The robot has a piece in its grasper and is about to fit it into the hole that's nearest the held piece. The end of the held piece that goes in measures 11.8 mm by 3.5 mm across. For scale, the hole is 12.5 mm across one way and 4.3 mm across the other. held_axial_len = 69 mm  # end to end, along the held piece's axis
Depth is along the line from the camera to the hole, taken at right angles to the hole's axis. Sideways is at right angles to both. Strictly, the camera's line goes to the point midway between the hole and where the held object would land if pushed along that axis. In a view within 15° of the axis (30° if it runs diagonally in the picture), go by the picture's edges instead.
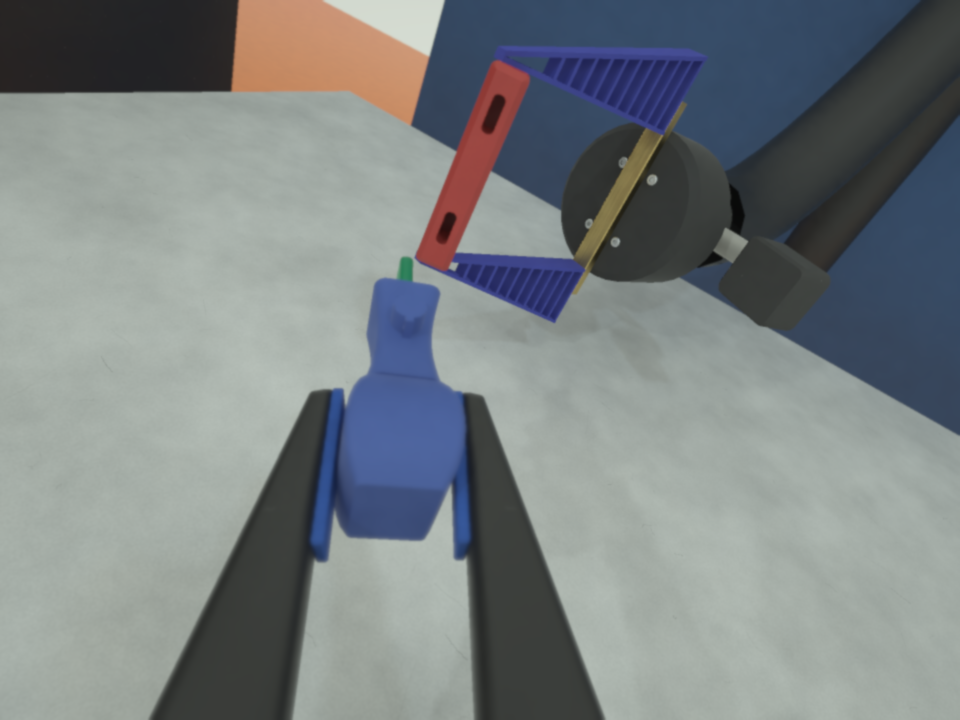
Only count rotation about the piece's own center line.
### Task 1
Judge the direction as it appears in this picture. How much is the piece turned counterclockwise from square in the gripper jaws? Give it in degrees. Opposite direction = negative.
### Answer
-8
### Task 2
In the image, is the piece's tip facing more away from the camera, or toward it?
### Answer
Away
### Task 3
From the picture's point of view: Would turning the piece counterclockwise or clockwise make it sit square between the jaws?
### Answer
Counterclockwise
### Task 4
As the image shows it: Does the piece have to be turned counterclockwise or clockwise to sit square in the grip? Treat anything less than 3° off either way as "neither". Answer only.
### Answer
Counterclockwise
